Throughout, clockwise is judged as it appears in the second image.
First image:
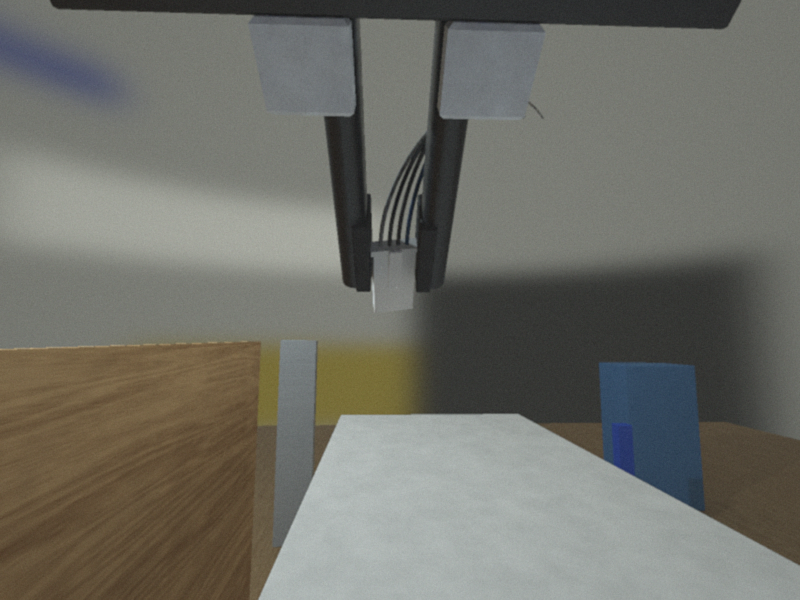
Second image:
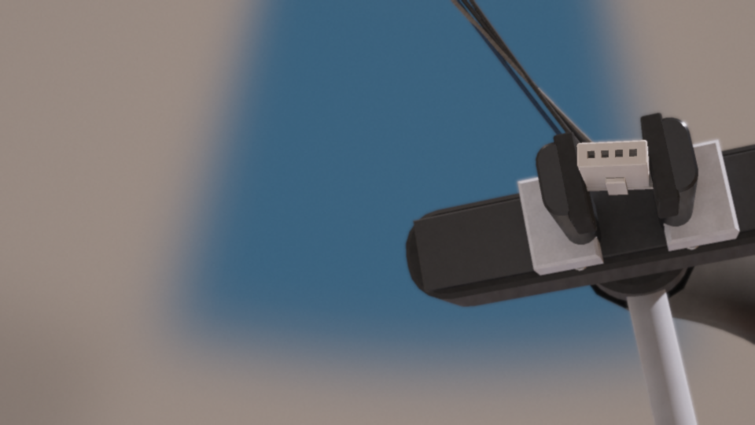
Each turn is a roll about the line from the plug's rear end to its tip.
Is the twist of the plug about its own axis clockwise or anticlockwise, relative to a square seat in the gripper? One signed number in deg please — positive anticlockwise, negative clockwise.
-10
